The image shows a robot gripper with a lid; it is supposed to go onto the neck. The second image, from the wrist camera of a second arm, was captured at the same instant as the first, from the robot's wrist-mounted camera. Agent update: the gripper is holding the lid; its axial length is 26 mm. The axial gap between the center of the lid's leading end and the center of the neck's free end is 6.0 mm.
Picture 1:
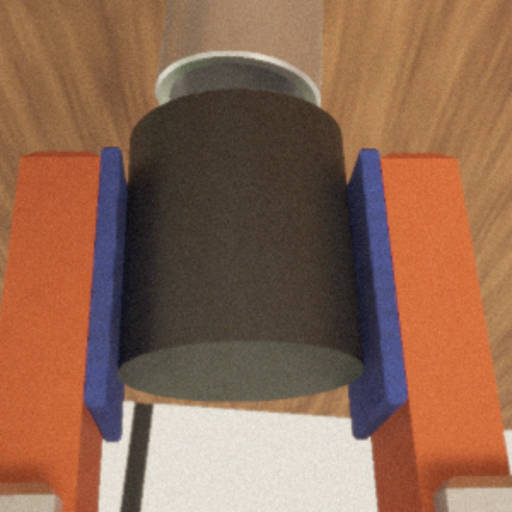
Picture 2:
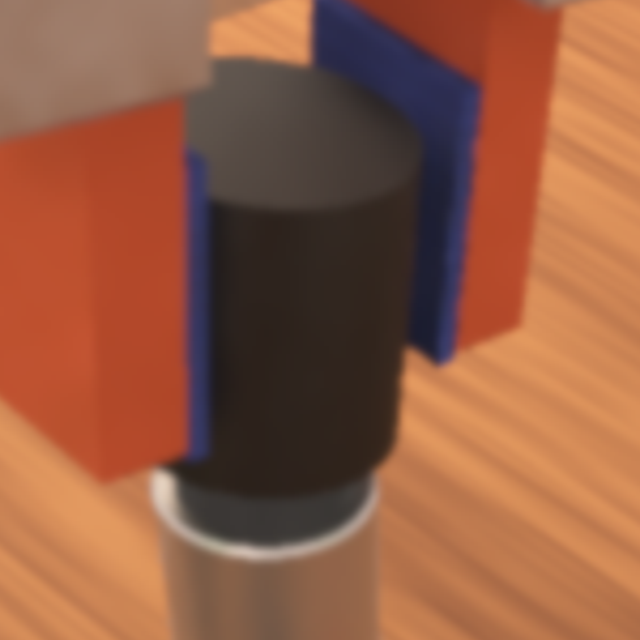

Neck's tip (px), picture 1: (237, 102)
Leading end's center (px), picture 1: (236, 143)
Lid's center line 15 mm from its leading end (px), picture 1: (238, 270)
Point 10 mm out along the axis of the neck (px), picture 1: (230, 178)
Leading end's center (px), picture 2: (258, 417)
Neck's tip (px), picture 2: (265, 479)
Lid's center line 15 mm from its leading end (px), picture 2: (262, 257)
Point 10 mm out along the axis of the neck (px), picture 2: (258, 384)
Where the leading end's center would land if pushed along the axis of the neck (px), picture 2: (262, 473)
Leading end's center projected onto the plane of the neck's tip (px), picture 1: (240, 99)
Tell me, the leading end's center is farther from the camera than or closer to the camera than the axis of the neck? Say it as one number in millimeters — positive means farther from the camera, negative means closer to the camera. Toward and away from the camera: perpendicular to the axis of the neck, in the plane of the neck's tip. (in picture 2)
1
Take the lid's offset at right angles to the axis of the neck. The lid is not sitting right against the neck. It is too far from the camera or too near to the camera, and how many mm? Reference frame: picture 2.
Too far from the camera, by 1 mm.
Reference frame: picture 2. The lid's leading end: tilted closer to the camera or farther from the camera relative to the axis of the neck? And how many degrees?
2.9 degrees closer
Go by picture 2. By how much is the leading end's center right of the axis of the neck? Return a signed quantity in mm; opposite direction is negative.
0
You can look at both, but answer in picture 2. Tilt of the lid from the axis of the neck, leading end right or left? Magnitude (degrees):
4.6 degrees left
